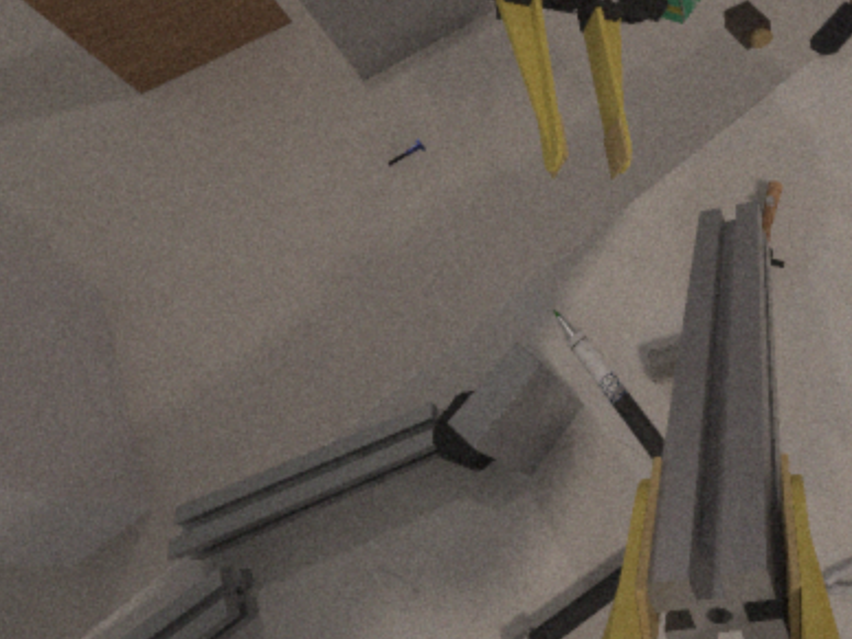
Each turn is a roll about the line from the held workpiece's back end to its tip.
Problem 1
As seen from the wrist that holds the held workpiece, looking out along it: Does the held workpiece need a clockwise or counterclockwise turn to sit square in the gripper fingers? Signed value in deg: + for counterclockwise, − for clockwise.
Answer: -10.7
